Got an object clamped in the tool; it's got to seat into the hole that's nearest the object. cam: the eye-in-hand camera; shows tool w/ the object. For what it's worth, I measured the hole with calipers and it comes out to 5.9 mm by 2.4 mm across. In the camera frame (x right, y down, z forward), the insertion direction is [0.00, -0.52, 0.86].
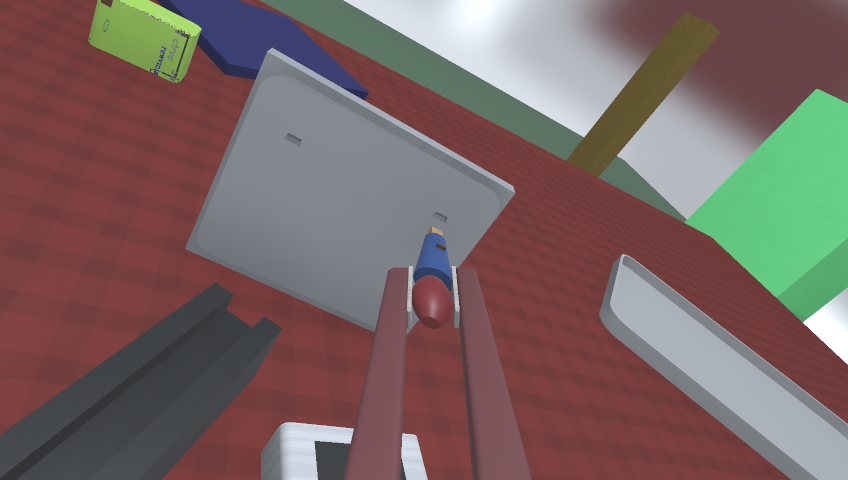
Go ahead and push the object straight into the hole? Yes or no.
No. Tilt the object's rear end 2.9° right and 2.3° closer to the camera, pivoting on its leading end. Shift the object 2 mm right and 3 mm closer to the camera. Then guide it straight in.

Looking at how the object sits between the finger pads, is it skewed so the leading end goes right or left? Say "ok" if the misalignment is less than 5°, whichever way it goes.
ok

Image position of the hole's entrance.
(440, 216)

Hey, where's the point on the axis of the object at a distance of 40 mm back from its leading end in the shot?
(431, 308)

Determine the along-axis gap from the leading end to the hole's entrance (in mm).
4 mm

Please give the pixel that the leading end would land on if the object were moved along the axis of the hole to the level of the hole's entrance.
(435, 225)

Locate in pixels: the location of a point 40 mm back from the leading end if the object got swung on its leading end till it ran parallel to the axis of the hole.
(438, 303)
